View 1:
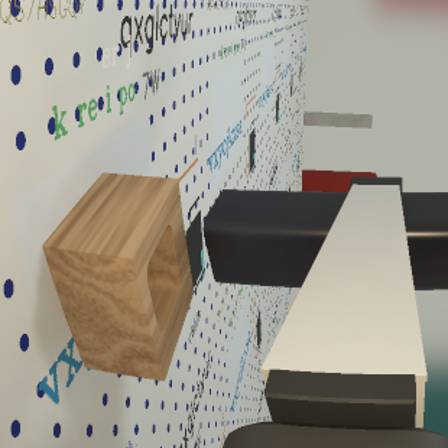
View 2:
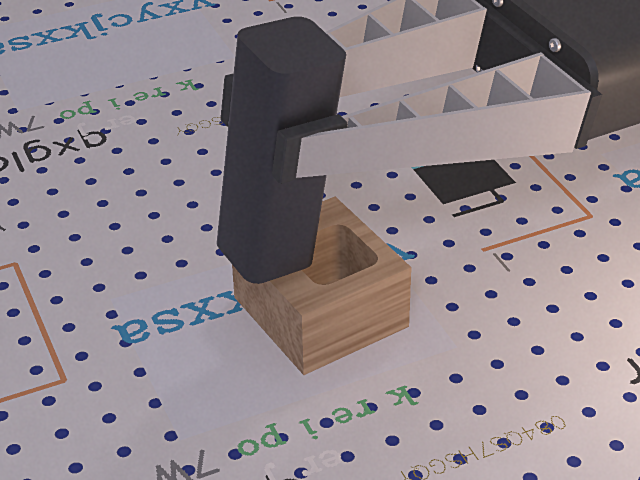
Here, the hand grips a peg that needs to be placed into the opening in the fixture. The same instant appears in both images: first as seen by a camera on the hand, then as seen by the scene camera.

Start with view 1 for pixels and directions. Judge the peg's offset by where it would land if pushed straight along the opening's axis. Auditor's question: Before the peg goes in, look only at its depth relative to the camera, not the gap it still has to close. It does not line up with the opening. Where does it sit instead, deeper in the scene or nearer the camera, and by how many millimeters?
Deeper in the scene, 23.7 mm

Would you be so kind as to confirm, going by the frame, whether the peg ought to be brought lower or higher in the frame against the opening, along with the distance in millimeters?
Lower, 17.2 mm

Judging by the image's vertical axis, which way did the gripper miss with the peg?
Up

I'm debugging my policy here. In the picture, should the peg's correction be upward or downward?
Downward

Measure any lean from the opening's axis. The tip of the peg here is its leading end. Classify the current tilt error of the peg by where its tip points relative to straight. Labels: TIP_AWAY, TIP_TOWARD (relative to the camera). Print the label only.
TIP_AWAY

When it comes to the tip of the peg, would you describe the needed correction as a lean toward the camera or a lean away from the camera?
Toward

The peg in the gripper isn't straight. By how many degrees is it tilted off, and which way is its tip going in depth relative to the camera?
8°, tip away from the camera
